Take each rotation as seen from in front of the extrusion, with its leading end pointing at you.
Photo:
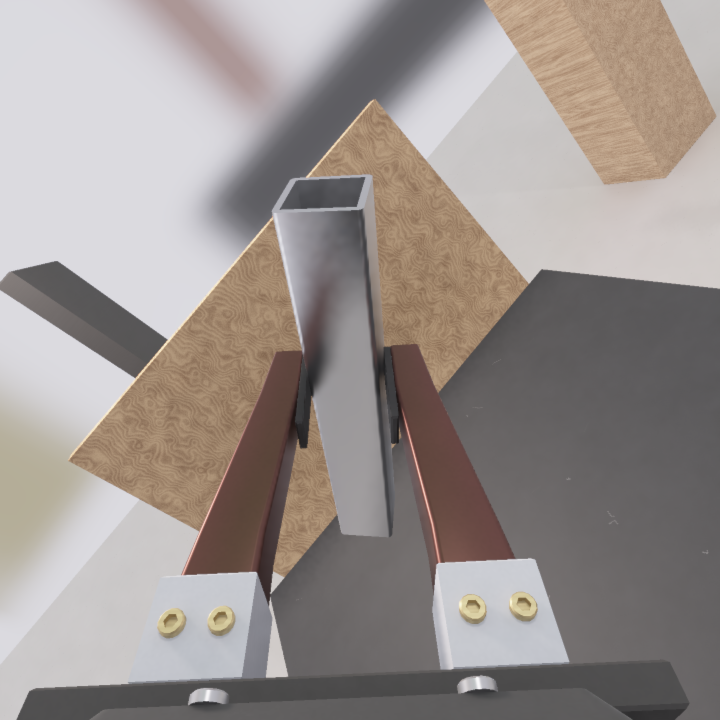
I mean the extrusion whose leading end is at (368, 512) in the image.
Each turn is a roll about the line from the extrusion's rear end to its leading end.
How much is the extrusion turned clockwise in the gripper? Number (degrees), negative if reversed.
-8
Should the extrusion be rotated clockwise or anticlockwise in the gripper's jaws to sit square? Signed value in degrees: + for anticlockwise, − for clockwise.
-8
